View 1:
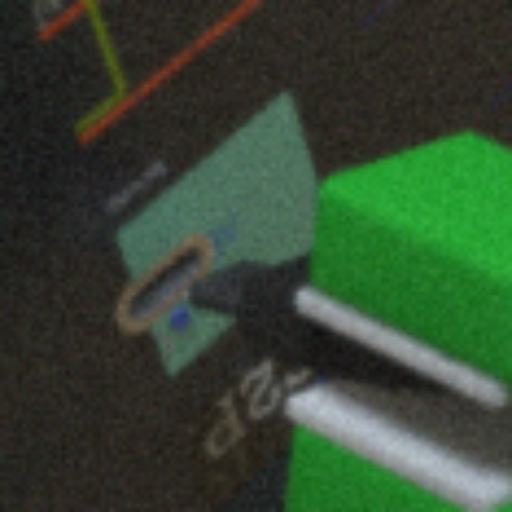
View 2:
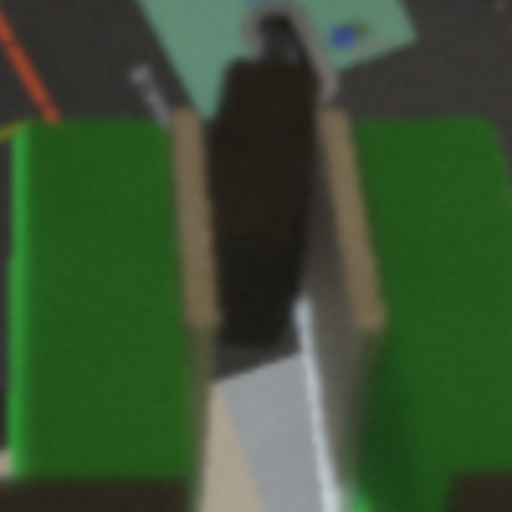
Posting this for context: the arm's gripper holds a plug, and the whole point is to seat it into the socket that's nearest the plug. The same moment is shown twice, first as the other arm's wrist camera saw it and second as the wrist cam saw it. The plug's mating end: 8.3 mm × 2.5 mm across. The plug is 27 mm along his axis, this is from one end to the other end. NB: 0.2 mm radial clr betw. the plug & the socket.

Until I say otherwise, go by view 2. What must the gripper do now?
Tilt the plug's rear end 8.3° right and 6.7° farther from the camera, pivoting on its tip. Roll it 25.2° counterclockwise, as seen from its rear end. Shift the plug 1.2 mm right and 1.7 mm farther from the camera. Then slide it straight in.
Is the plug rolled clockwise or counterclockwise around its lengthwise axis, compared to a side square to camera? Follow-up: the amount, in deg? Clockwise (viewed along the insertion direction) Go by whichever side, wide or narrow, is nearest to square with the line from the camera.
Counterclockwise, 3.5°
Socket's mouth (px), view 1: (165, 283)
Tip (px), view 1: (218, 282)
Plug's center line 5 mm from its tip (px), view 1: (266, 294)
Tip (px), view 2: (275, 75)
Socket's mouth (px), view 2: (289, 55)
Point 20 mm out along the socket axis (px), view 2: (315, 225)
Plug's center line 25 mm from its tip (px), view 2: (246, 273)
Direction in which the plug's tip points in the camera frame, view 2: [0.15, -0.38, 0.91]
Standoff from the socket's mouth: 4.4 mm
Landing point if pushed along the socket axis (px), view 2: (270, 40)
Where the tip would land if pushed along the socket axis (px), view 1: (179, 263)
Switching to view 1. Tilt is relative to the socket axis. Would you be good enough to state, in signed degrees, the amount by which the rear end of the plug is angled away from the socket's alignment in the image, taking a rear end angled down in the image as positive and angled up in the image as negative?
-10.6°
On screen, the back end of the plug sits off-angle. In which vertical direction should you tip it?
Down
